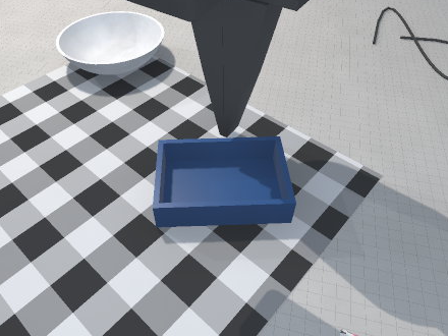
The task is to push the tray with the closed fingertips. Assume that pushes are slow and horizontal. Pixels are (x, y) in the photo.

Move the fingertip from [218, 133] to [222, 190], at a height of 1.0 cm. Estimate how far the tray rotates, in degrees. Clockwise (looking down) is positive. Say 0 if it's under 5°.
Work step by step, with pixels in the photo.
In the photo, it goes mostly down.
The center of mass is at [221, 182].
The push's line passes through the center of mass.
Pushing down, through the center of mass, slides it with almost no turn.
Answer: 0
